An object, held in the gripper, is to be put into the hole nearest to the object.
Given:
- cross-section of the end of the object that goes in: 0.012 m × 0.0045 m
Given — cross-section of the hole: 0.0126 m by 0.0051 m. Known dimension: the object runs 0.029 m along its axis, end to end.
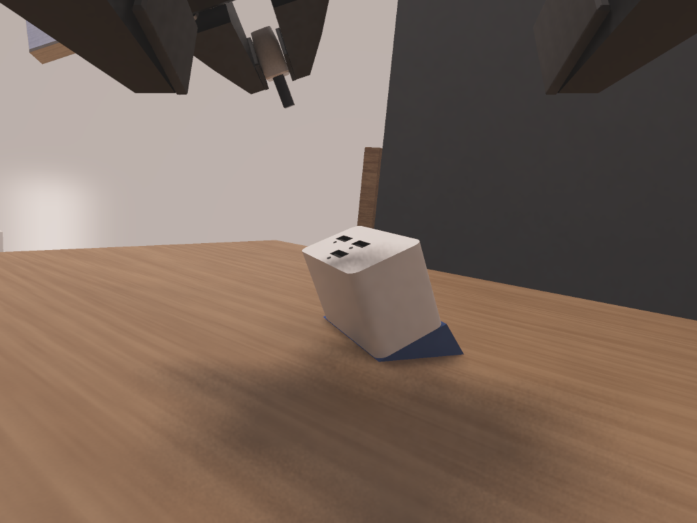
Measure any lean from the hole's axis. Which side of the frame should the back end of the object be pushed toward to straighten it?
Right
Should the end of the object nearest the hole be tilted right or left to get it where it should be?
left
